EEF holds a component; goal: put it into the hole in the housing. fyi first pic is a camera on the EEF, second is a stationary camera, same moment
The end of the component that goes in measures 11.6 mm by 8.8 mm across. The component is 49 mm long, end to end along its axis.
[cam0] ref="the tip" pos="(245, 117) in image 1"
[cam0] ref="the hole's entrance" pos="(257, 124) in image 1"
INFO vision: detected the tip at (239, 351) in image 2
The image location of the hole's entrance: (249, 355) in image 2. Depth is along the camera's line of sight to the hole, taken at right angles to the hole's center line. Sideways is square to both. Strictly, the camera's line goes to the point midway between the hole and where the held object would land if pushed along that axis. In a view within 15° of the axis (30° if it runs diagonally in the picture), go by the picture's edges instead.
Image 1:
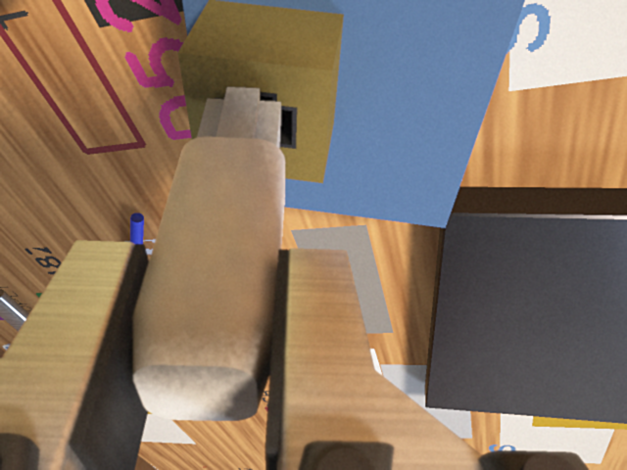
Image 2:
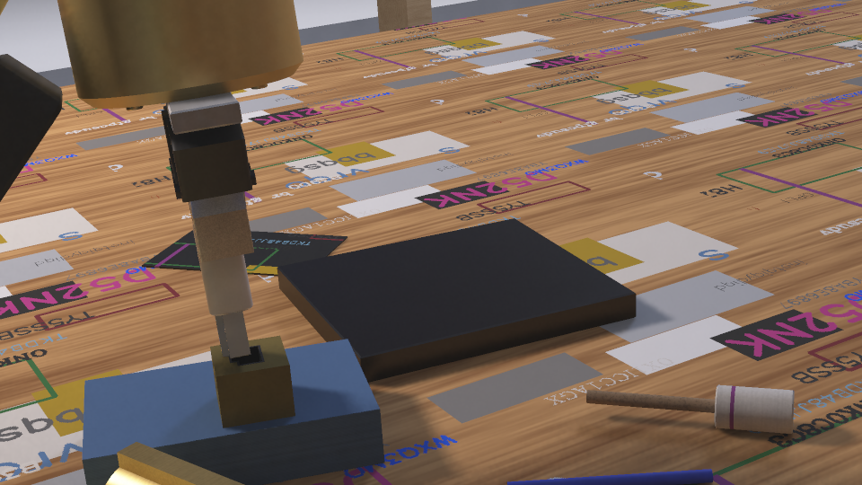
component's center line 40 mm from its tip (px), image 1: (210, 319)
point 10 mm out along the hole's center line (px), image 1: (244, 162)
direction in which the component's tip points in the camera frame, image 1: [0.00, -0.72, 0.70]
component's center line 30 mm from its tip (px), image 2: (222, 263)
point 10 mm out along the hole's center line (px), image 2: (245, 327)
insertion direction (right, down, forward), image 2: [0.06, 0.94, 0.34]
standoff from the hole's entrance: 2.4 mm
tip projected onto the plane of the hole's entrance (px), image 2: (240, 358)
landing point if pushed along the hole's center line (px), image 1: (248, 108)

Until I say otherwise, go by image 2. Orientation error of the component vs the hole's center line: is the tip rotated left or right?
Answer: right

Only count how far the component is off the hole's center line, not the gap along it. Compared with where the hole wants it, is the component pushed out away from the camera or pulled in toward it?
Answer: Pulled in

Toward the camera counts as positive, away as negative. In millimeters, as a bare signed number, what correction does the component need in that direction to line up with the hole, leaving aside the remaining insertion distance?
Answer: -1.5

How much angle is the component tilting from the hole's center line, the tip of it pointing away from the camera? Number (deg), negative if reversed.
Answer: -7

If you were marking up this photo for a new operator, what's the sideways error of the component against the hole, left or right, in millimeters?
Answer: Left, 3.0 mm

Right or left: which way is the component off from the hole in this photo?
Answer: It's off to the left.

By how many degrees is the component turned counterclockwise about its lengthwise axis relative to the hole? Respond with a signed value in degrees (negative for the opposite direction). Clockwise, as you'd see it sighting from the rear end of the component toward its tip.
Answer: 0

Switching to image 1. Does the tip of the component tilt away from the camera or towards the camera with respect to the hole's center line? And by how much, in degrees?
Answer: away, 5 degrees

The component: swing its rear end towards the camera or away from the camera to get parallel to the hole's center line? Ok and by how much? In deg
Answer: away, 5 degrees
